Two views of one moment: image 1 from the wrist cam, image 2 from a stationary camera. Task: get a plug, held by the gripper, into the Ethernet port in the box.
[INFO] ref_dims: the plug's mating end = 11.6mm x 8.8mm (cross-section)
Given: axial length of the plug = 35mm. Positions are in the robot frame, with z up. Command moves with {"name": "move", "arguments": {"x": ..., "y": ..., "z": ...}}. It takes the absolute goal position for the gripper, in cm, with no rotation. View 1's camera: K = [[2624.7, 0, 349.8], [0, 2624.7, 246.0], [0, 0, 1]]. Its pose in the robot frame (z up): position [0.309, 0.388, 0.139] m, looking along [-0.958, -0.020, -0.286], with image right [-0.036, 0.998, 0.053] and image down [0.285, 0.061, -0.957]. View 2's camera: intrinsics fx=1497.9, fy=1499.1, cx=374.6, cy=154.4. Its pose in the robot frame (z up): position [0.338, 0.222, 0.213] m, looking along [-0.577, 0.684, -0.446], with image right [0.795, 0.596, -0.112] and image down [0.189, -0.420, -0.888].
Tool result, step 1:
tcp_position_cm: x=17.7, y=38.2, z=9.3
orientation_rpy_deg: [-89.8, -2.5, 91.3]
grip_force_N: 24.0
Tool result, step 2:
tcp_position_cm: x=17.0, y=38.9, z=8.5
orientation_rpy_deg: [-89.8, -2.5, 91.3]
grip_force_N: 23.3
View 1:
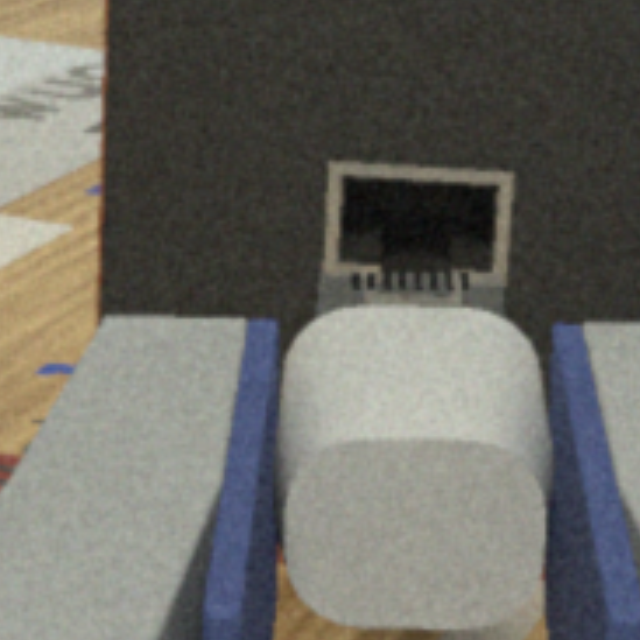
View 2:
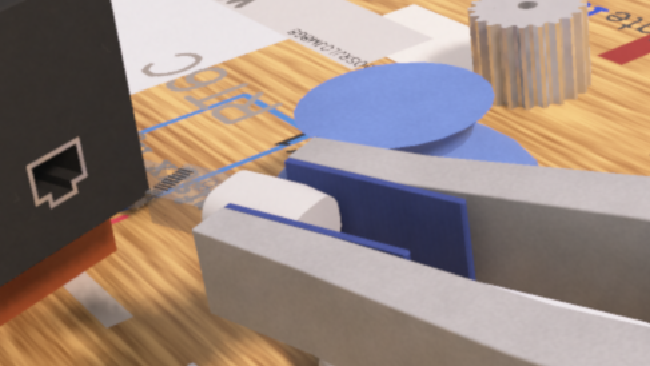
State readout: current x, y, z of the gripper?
x=17.0, y=38.9, z=8.5
